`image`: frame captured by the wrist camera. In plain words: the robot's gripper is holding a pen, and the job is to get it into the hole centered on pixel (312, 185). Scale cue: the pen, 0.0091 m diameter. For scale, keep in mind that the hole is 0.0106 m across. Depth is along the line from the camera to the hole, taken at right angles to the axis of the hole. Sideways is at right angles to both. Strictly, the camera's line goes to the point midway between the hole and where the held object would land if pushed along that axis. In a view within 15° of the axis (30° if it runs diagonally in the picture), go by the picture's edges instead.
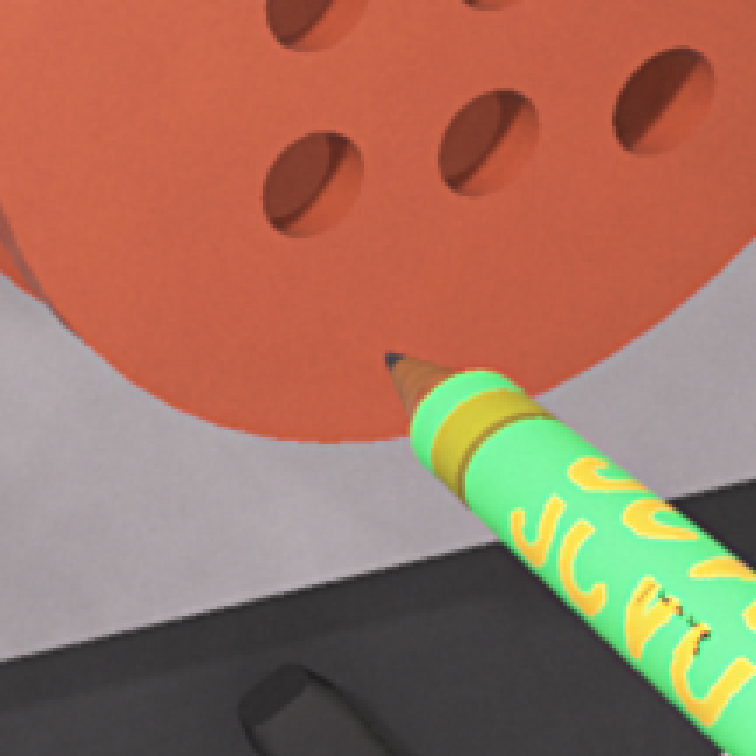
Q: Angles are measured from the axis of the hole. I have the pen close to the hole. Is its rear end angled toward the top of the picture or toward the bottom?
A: Bottom
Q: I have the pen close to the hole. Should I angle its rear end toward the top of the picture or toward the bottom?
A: Top
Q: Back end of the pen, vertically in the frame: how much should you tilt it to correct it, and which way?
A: 3.6°, up
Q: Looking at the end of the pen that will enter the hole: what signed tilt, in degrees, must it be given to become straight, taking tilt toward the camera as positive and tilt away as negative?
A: 6.7°
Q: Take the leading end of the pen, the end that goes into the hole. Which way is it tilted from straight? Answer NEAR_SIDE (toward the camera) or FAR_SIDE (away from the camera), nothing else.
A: FAR_SIDE
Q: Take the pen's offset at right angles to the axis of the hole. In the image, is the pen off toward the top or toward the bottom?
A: Bottom
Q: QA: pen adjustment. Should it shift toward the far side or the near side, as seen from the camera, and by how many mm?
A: Far side, 0.9 mm
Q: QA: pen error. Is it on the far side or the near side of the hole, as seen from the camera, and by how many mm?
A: Near side, 0.9 mm
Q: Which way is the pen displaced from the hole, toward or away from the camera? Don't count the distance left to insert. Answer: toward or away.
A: toward
